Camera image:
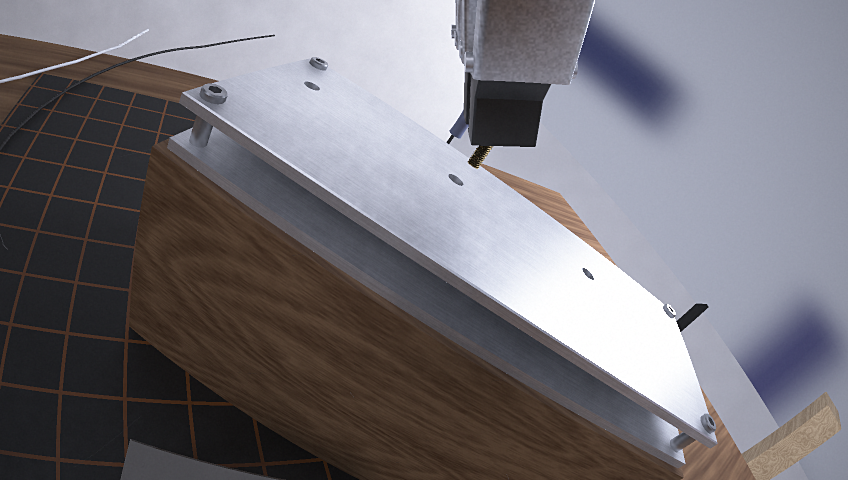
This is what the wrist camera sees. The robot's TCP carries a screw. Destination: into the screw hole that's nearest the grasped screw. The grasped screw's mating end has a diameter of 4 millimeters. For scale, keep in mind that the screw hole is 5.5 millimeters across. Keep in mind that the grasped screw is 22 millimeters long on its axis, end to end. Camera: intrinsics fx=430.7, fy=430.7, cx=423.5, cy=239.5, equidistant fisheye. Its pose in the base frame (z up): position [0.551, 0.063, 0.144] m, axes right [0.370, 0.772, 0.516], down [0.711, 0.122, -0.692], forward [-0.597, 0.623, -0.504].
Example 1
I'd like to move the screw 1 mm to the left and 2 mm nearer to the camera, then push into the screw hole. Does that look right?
Not yet. That move goes the wrong way. Tilt the screw's rear end 5° nearer to the camera, pivoting on its bottom. Move the screw 1 mm to the left and 2 mm further from the camera. Then slide it straight in.
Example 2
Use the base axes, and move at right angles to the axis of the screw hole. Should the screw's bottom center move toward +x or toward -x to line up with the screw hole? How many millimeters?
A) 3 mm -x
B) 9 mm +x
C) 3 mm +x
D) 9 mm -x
A
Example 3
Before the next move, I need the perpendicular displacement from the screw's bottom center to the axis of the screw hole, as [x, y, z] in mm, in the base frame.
[-2.7, 0.7, 0.0]
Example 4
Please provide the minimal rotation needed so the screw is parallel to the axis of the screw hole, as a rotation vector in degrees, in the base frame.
[3, 5, 0]
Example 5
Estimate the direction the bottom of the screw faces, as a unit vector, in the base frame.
[0.09, -0.05, -1.00]
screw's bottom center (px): (472,165)
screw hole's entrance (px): (455,179)
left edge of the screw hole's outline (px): (448,174)
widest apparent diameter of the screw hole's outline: 18 px
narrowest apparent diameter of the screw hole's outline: 7 px
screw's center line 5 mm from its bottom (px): (482,151)
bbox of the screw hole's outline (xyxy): [448, 174, 463, 185]
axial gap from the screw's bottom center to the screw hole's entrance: 8 mm
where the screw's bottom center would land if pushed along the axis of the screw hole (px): (458,184)
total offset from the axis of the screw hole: 3 mm
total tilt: 6°
